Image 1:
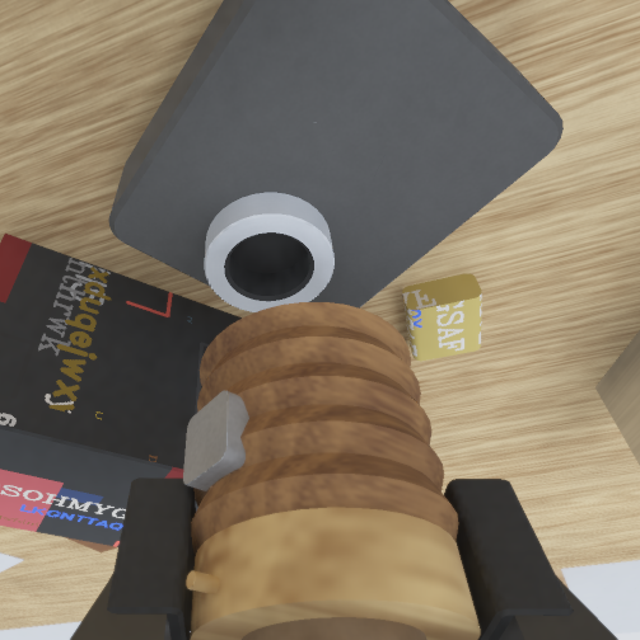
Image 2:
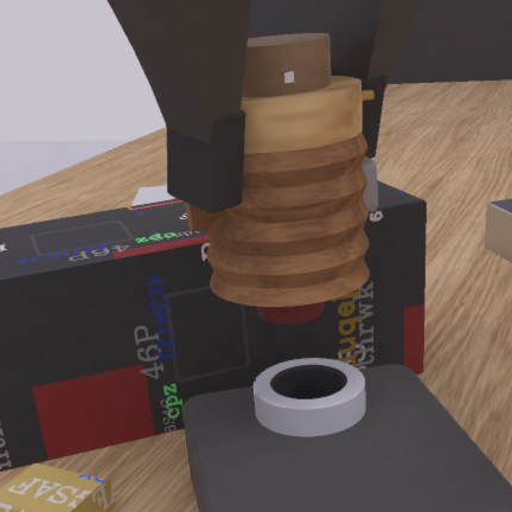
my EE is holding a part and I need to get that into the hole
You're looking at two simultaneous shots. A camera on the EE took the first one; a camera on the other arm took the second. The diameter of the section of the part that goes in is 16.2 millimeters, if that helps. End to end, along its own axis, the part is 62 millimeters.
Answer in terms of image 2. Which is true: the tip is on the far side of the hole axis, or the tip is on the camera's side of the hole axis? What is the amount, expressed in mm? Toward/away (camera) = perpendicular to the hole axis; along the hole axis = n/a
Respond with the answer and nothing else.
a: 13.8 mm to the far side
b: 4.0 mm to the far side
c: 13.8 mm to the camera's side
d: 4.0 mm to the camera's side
d

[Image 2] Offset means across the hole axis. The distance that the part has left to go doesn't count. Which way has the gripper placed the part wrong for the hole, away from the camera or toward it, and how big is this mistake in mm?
Toward the camera, 4.0 mm.
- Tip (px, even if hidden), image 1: (300, 339)
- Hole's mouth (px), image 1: (269, 269)
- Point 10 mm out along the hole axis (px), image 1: (270, 299)
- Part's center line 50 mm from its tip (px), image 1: (329, 624)
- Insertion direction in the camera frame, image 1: [0.01, -0.72, 0.69]
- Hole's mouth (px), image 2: (308, 381)
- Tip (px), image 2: (291, 311)
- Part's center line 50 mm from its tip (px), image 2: (277, 98)
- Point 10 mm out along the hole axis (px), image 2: (306, 346)
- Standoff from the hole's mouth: 21.4 mm
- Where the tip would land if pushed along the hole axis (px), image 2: (295, 389)
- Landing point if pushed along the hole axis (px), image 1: (292, 268)
